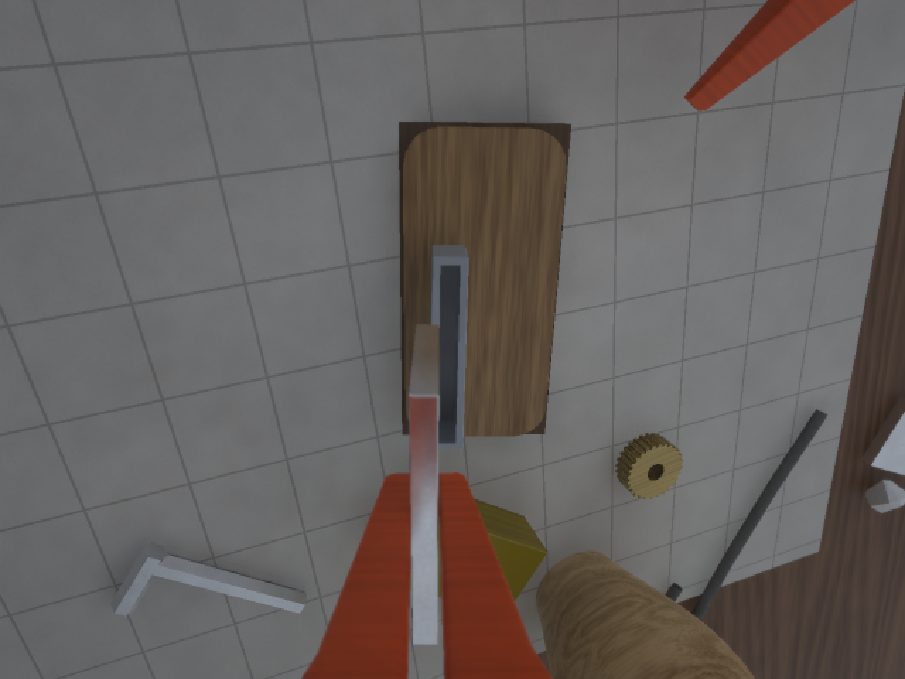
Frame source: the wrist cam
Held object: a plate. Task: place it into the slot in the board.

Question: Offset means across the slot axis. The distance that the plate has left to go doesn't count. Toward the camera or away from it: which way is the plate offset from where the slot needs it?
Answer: Away
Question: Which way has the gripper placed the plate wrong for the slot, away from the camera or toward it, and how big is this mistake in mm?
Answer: Away from the camera, 4.7 mm.
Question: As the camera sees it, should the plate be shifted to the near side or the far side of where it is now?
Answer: the near side
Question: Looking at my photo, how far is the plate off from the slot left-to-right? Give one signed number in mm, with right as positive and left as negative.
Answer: -7.3 mm
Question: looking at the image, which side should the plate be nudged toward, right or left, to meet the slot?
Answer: right
